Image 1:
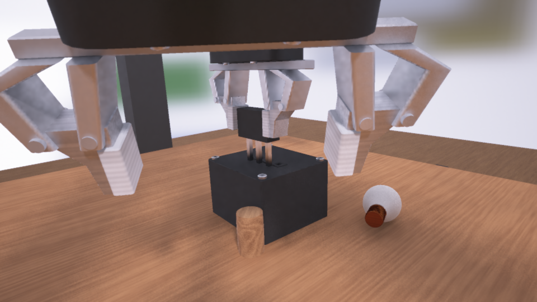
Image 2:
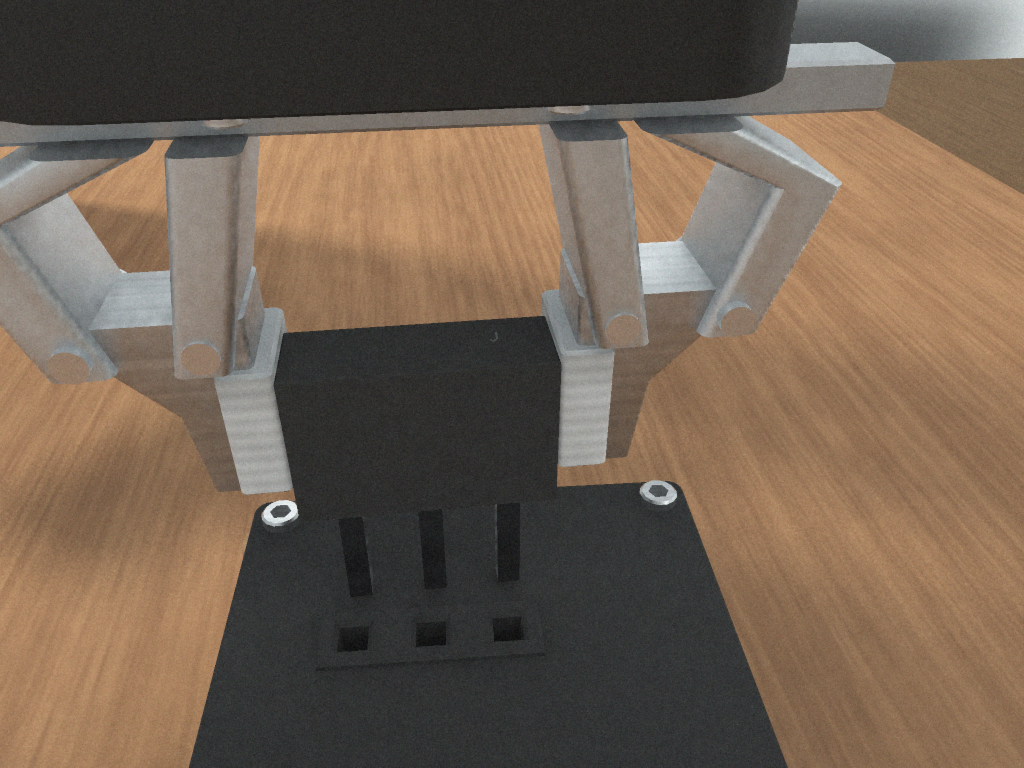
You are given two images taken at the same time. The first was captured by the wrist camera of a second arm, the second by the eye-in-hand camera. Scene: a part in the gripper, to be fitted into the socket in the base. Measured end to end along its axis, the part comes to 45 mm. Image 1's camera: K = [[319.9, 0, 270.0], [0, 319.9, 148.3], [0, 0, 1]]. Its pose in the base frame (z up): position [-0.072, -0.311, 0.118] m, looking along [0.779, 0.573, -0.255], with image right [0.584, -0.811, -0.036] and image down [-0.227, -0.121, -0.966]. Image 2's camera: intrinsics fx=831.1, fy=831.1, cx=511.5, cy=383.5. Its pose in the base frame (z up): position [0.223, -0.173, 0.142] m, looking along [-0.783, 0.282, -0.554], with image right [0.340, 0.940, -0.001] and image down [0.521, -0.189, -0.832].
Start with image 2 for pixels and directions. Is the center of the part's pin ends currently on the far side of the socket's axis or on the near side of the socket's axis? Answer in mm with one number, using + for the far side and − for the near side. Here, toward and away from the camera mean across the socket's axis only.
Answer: +10.2
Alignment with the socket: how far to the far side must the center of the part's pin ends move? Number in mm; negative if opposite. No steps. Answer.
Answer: -10.2
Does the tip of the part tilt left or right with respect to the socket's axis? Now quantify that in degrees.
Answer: 0°
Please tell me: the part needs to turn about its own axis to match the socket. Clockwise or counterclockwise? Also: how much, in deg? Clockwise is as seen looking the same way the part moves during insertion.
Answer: 3° clockwise
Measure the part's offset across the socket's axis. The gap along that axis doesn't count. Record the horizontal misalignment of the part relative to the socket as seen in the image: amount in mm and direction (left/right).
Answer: 1.4 mm right
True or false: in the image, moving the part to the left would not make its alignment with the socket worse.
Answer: True
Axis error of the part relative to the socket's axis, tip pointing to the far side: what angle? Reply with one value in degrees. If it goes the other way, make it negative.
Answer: 0
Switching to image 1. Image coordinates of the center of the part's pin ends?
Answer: [259, 162]
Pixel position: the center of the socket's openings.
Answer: [269, 160]
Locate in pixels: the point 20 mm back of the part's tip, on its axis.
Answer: [258, 139]
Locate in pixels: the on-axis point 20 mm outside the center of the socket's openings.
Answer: [268, 137]
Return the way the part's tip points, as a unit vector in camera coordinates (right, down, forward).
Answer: [0.04, 0.97, 0.26]
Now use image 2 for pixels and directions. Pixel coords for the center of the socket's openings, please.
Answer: [430, 630]
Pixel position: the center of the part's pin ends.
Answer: [435, 580]
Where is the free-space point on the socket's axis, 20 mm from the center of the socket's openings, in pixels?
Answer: [423, 536]
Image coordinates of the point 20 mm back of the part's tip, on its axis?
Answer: [428, 488]
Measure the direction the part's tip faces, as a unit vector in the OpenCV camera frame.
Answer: [0.00, 0.83, 0.55]
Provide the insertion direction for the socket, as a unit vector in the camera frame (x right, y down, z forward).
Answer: [0.00, 0.83, 0.55]
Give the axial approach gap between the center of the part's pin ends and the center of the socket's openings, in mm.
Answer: 0.2
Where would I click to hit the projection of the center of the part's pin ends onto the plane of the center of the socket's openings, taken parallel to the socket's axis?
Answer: [435, 581]
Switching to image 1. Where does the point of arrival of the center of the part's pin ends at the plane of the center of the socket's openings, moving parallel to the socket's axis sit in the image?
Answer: [259, 163]
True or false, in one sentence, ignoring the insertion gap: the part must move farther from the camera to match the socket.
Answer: True, it must move farther from the camera.
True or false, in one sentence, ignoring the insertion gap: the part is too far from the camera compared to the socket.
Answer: False, it is not too far from the camera.
